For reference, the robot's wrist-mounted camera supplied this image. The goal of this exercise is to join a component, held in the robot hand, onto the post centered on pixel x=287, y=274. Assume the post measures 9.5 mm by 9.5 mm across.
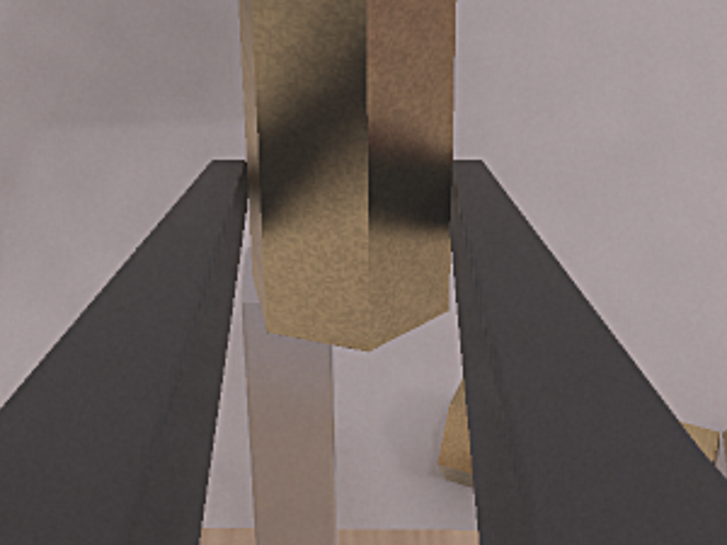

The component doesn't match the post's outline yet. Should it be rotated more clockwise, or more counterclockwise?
It should be rotated more clockwise.
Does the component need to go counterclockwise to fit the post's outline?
No
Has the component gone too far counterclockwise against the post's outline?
Yes
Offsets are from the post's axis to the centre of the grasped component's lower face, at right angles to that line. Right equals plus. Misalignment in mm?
6 mm
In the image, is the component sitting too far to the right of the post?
Yes
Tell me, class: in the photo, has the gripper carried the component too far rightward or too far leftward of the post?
It has carried it too far rightward.
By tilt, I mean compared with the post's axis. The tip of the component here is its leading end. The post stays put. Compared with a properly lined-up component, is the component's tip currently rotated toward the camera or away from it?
The tip is rotated 7.1° toward the camera.
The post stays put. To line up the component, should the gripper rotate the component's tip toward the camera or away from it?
Rotate the tip 7.1° away from the camera.
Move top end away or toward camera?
toward
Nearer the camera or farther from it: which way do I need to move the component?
Farther from it.
